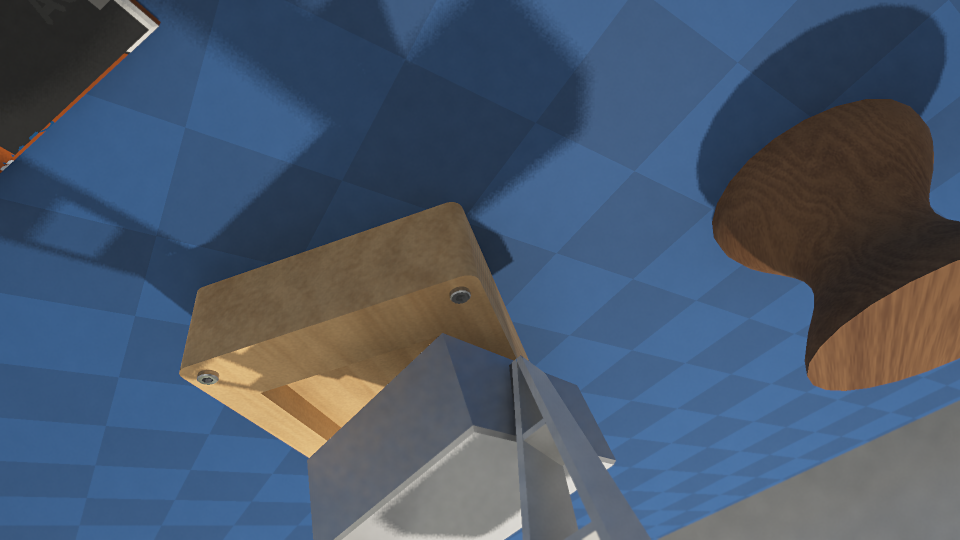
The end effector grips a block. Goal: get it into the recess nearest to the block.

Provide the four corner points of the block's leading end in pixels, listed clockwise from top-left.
(311, 455), (441, 333), (572, 383), (453, 476)
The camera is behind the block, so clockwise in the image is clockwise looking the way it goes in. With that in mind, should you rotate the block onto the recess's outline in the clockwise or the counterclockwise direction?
Rotate it in the clockwise direction.
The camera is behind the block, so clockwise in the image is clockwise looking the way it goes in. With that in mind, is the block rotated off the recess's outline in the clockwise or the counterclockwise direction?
It's rotated off in the counterclockwise direction.
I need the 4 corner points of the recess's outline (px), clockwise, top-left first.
(260, 393), (446, 333), (497, 413), (350, 457)
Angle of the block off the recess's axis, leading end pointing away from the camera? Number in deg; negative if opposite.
4
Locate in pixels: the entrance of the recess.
(391, 404)
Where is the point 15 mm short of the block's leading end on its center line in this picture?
(464, 471)
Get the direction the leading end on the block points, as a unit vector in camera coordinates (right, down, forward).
[-0.29, -0.67, 0.69]
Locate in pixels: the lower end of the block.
(448, 418)
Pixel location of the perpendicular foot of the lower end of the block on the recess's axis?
(395, 449)
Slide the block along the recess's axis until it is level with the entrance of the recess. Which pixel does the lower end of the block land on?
(441, 371)
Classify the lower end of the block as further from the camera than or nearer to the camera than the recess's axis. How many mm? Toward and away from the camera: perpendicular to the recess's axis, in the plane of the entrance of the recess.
14.6 mm nearer
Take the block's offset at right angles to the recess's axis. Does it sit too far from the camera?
No.
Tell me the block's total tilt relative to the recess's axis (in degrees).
8
